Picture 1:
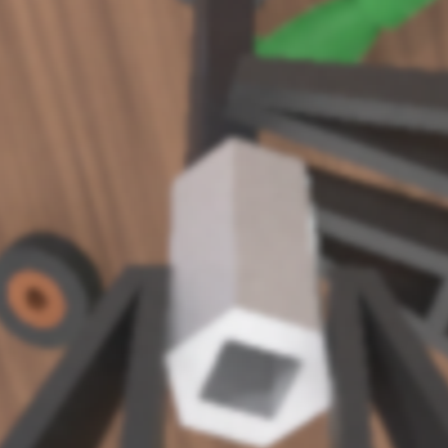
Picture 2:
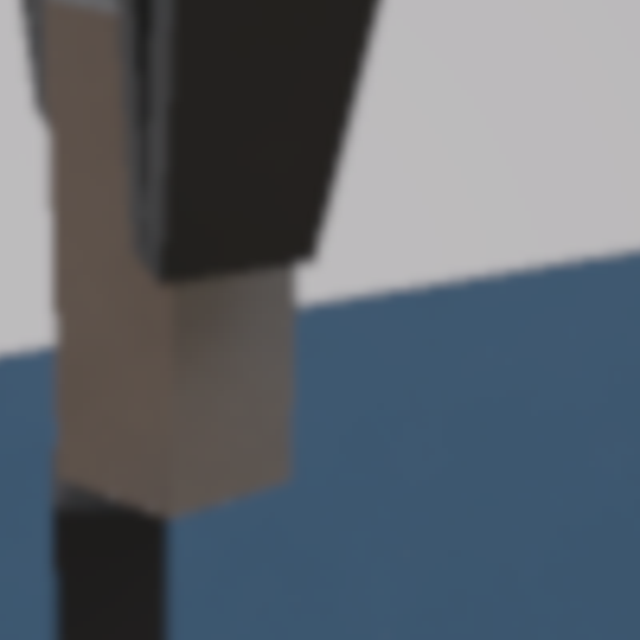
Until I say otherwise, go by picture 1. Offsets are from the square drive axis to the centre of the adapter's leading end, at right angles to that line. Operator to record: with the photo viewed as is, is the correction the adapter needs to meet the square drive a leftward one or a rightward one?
Leftward
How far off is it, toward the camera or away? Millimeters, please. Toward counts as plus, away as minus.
+2.9 mm
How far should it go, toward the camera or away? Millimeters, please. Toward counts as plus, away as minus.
-2.9 mm
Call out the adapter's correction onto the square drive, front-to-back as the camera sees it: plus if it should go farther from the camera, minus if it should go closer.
+2.9 mm
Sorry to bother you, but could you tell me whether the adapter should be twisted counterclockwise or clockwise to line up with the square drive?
Counterclockwise
